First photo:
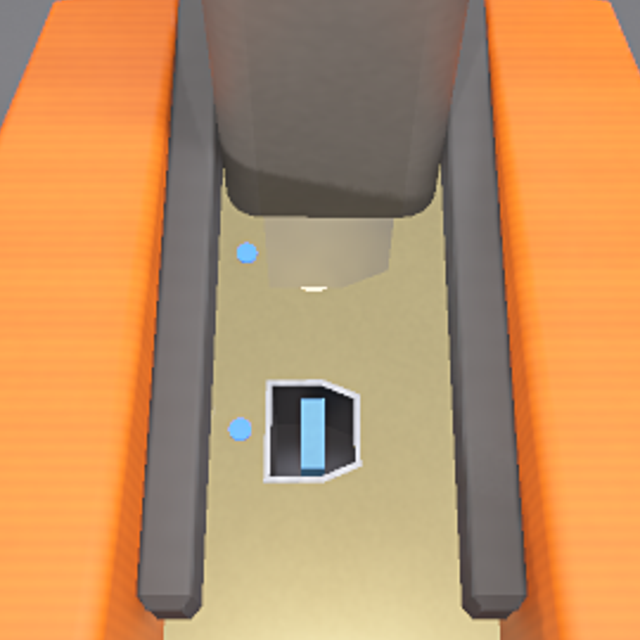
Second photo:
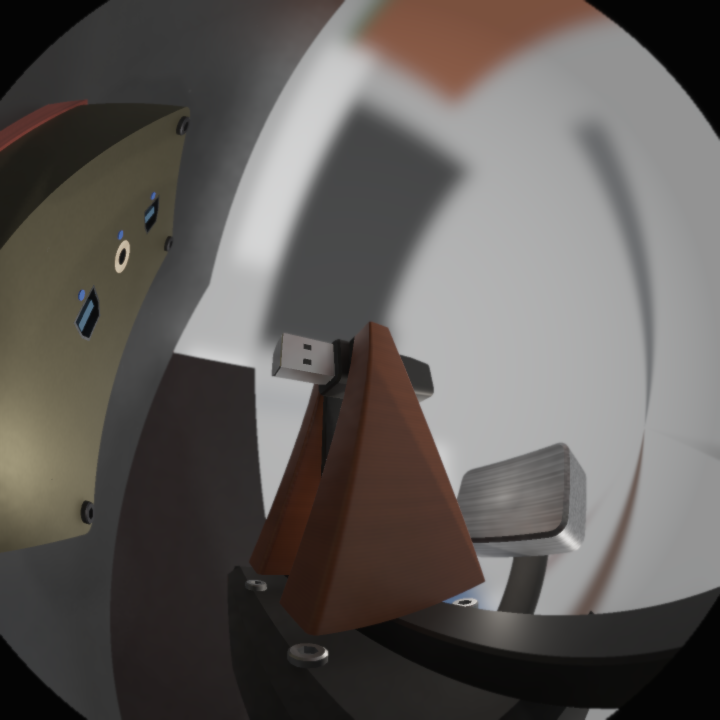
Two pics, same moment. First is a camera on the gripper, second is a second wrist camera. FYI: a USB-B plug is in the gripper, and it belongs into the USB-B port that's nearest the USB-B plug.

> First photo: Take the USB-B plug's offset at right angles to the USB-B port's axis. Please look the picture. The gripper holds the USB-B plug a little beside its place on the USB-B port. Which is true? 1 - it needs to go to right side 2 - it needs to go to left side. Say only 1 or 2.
2
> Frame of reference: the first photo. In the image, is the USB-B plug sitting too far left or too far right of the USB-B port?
Right
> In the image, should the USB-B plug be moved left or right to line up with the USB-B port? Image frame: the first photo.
Left
